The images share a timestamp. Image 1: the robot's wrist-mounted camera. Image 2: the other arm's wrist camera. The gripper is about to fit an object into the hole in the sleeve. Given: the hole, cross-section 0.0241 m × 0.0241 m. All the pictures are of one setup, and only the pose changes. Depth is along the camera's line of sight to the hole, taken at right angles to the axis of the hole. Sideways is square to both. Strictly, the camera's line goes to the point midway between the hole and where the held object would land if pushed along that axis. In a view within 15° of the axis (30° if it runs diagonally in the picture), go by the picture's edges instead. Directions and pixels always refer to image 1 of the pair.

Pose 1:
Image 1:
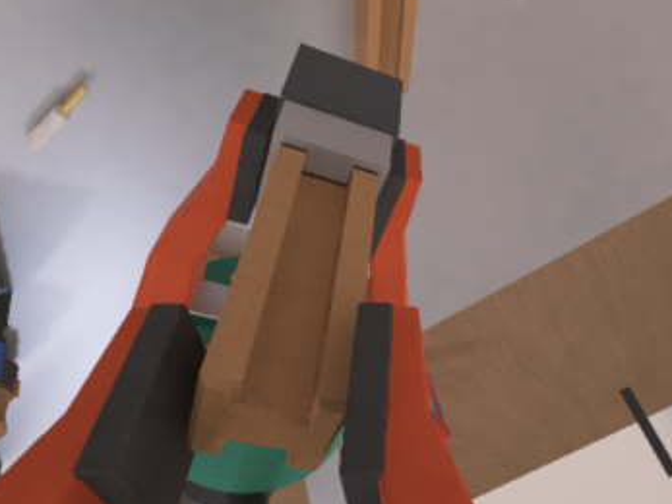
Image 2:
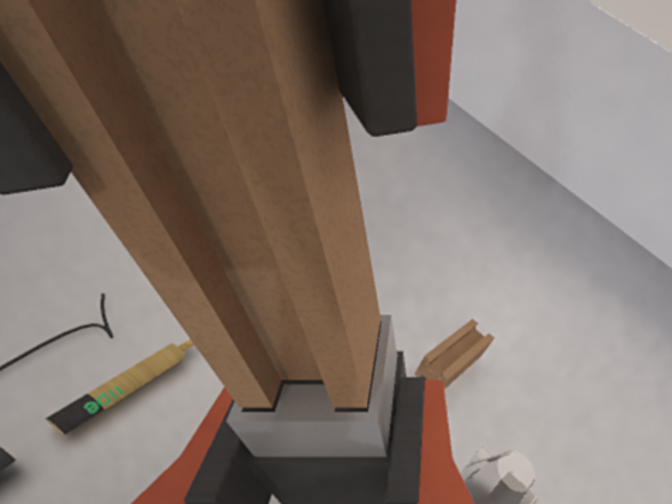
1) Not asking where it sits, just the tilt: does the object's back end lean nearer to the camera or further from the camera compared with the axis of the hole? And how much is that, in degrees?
0°

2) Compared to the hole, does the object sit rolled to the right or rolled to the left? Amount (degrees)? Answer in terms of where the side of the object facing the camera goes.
0°
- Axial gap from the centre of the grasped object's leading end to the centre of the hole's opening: 0.2 mm

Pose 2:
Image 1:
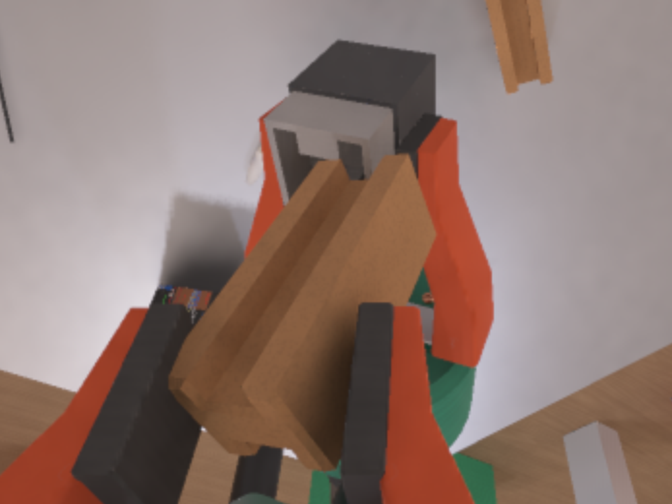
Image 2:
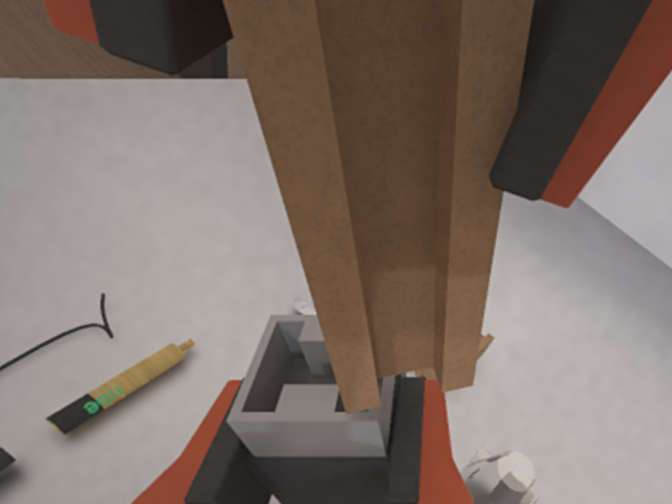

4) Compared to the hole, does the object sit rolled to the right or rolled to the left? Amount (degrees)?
16° left
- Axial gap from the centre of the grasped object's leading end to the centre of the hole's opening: 2.4 mm
